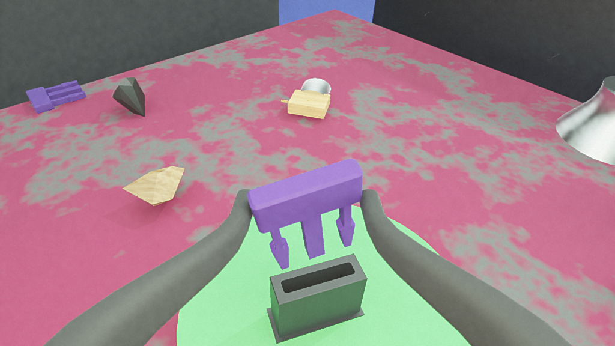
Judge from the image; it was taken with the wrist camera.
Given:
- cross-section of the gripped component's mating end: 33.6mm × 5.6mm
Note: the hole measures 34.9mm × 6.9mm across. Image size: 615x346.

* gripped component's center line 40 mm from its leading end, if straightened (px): (320, 178)
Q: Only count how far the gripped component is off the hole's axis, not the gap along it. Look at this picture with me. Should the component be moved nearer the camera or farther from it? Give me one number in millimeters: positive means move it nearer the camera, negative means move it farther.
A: -5.7 mm
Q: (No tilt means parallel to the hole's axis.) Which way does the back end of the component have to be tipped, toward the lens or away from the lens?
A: Away from the lens
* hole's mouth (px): (318, 277)
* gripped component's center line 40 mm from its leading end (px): (306, 191)
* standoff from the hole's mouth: 26.2 mm
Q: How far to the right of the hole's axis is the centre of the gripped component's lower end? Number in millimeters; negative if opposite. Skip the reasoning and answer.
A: -2.5
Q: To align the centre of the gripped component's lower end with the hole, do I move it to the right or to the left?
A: right
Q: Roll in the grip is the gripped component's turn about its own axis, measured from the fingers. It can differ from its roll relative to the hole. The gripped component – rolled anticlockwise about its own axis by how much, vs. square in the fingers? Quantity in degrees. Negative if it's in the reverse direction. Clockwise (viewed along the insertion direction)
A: 19
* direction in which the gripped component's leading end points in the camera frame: [0.08, 0.65, 0.76]
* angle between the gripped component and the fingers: 64 degrees
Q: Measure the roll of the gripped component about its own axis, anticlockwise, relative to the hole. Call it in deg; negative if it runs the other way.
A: -1
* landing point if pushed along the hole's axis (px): (312, 287)
